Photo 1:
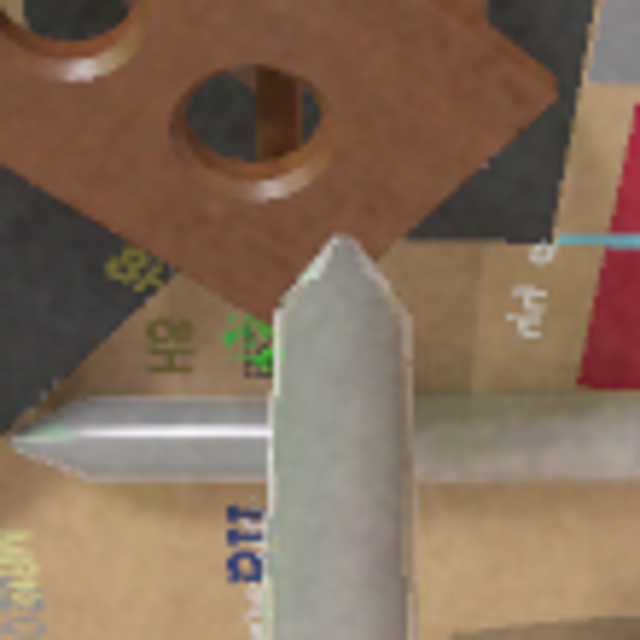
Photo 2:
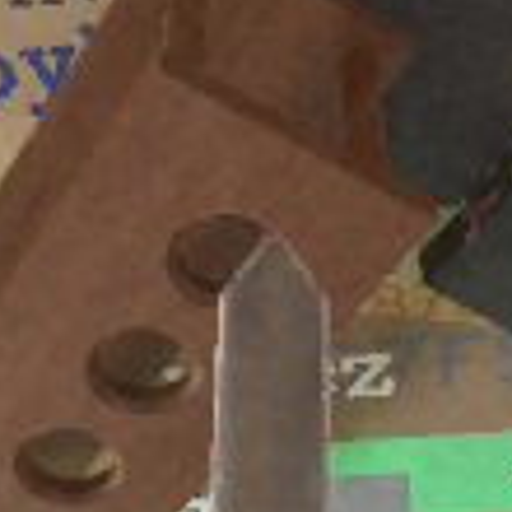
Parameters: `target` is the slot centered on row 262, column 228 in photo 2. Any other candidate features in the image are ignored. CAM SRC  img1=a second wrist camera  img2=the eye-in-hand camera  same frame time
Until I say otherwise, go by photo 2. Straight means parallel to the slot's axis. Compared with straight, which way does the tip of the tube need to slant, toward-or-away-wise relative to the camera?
Away from the camera
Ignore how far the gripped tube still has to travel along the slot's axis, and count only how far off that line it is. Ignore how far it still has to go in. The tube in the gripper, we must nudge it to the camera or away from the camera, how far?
Away from the camera, 8.9 mm.
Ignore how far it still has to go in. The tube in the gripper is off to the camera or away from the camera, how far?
To the camera, 8.9 mm.
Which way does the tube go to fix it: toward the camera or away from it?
Away from the camera, 8.9 mm.
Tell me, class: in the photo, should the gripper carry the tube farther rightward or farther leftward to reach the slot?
It should carry it farther leftward.
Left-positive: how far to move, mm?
5.4 mm
